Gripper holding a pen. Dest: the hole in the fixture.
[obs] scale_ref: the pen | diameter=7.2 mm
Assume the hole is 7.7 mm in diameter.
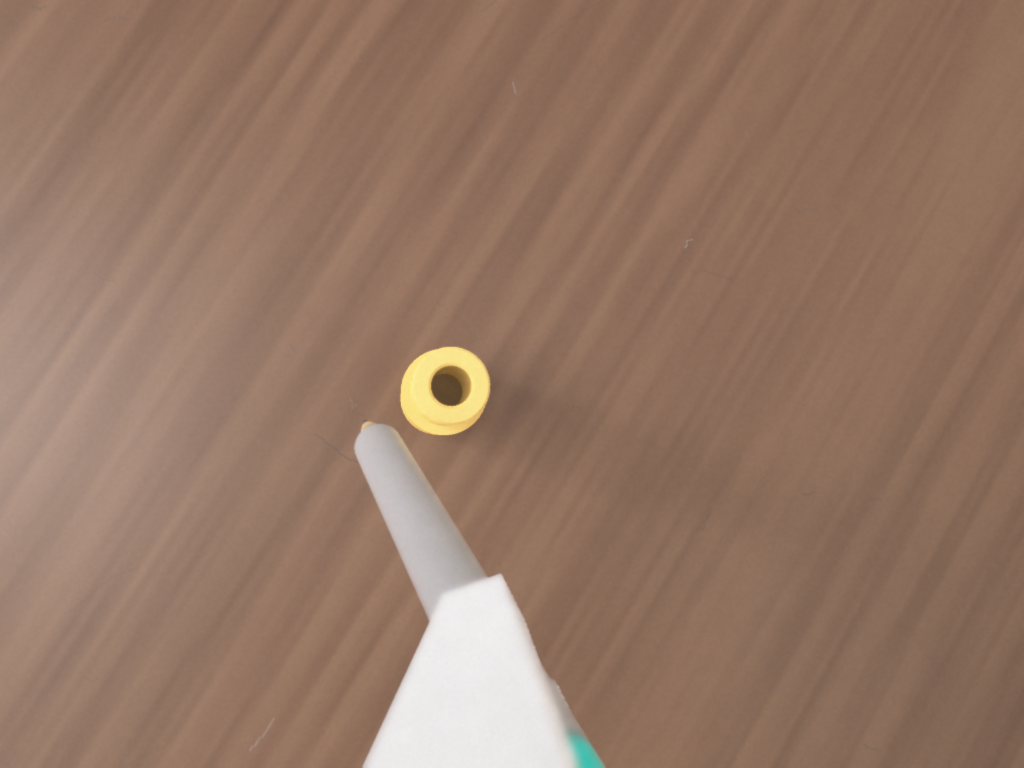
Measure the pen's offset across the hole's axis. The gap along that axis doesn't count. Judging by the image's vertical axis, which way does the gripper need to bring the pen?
Up
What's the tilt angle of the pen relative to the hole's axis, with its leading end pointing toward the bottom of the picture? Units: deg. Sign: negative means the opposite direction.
-18
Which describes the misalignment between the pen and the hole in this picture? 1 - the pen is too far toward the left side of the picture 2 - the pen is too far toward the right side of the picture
1
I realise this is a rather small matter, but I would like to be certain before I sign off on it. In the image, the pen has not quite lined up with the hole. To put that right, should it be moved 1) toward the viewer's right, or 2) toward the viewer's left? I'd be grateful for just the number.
1
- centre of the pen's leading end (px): [365, 422]
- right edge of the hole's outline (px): [471, 385]
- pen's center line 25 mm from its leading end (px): [393, 474]
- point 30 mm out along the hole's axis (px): [462, 376]
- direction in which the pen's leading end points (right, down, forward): [-0.30, -0.26, 0.92]
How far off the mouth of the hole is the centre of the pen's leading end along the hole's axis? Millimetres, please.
Hard to tell from nearly end-on: roughly 15 to 33 mm. A look from the side would help.
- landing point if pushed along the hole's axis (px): [369, 423]
